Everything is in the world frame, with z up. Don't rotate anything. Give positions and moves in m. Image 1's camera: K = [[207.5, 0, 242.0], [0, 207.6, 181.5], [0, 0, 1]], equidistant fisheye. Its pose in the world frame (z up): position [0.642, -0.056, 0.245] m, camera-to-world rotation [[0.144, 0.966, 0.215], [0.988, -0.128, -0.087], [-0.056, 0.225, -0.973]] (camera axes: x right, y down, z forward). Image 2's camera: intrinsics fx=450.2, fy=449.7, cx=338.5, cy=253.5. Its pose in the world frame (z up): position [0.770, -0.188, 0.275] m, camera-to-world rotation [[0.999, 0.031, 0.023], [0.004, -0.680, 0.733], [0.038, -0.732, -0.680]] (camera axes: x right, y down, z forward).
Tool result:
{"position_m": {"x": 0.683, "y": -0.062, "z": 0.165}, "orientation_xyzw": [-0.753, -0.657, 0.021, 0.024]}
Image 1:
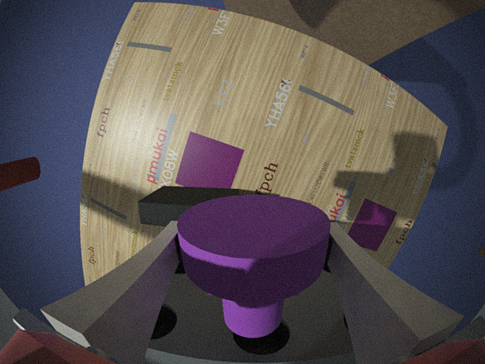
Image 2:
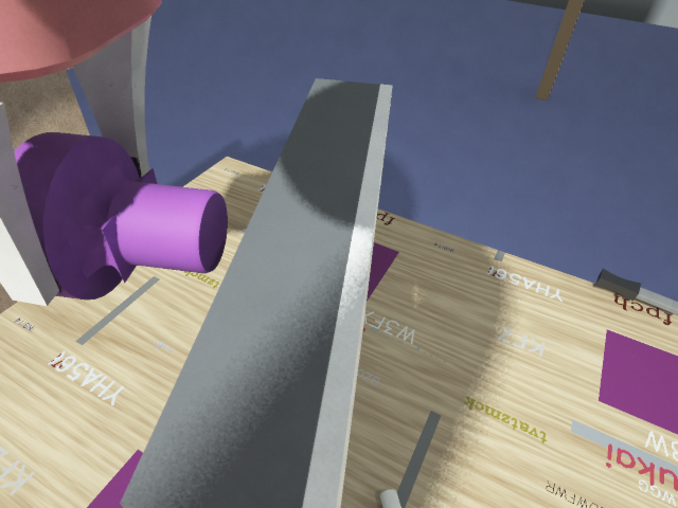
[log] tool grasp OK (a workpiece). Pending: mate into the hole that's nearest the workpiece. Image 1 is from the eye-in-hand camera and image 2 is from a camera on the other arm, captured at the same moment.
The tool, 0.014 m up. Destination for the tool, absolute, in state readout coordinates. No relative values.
{"x": 0.683, "y": -0.062, "z": 0.179}
